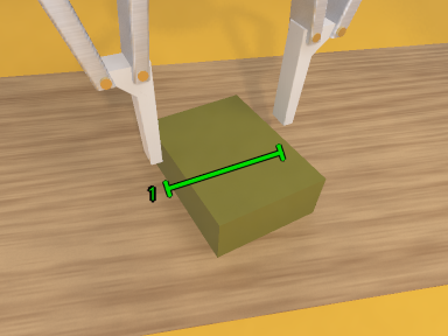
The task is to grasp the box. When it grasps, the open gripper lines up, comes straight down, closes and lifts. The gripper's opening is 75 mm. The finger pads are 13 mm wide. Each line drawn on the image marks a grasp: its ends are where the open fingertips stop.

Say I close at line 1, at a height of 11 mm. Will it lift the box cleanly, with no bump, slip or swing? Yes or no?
Yes
